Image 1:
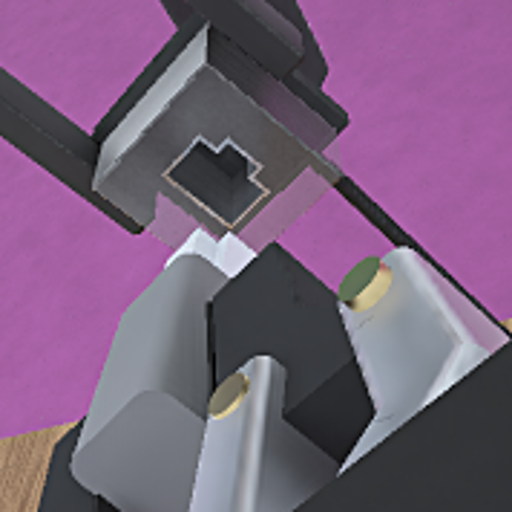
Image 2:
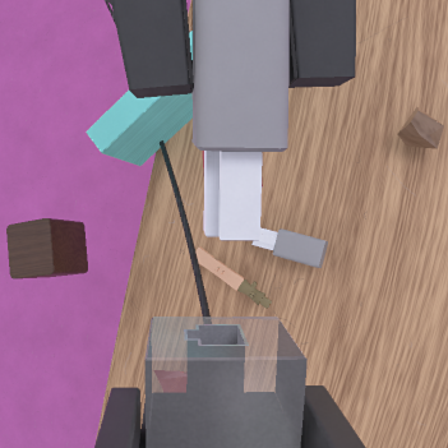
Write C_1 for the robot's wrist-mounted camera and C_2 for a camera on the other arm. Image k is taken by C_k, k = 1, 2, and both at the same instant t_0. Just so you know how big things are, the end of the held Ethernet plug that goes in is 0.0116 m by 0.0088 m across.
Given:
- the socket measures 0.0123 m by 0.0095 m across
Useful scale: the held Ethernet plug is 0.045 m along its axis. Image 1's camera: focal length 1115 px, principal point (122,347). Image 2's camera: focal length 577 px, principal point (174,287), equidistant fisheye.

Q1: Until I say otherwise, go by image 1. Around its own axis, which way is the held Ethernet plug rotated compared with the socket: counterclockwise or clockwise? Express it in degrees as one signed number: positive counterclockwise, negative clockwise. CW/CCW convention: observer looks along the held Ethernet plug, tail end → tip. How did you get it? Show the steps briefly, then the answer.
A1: Across its tip, its midline runs from (183,243) to (249,296)
Matched to the socket, that would run from (183,242) to (249,297)
So it's rolled about 1° counterclockwise
Answer: 1
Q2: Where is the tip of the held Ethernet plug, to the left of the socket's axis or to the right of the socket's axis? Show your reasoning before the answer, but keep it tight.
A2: Tip at (216,270), socket at (215,183)
Gap along the axis ≈ 17.4 mm
Pushed straight in, it lands at (219,208)
Its miss has a component of 4.9 px right
Scale that way ≈ 6.93 px/mm
Offset = 4.9 / 6.93 = 0.7 mm
Answer: Right
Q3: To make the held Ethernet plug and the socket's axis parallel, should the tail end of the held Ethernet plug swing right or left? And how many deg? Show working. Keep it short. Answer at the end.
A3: Tip at (216,270)
30 mm back along its center line: (189,393)
If it were straight, that would be at (210,410)
The difference has a component of 21.4 px left
At about 9.05 px/mm, that's 21.4 / 9.05 = 2.4 mm
Its tail end leans asin(2.4 / 30) = 5° that way, so its tip points right
Answer: 5° right
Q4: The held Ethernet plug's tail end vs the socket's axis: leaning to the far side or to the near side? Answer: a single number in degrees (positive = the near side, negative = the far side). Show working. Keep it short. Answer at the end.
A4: Tip at (216,270)
30 mm back along its center line: (189,393)
If it were straight, that would be at (210,410)
The difference has a component of 14.5 px to the near side
At about 7.19 px/mm, that's 14.5 / 7.19 = 2.0 mm
Its tail end leans asin(2.0 / 30) = 4° that way, so its tip points to the far side
Answer: 4
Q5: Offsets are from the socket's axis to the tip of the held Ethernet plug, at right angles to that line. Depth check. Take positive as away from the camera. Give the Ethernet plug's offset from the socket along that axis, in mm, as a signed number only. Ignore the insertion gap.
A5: +4.0
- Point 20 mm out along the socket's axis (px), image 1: (212,253)
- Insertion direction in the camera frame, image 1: [0.09, -0.57, 0.82]
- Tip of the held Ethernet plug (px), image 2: (236,233)
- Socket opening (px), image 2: (220,334)
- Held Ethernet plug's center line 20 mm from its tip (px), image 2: (237,118)
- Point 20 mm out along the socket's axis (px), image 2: (222,220)
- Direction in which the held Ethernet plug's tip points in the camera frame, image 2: [0.00, 0.95, 0.30]
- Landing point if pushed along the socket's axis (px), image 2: (234,329)
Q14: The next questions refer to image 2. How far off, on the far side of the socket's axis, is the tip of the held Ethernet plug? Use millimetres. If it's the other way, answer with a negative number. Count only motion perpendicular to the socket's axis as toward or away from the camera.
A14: 3.3
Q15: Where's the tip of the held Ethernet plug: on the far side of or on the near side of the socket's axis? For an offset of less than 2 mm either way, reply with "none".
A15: Far side
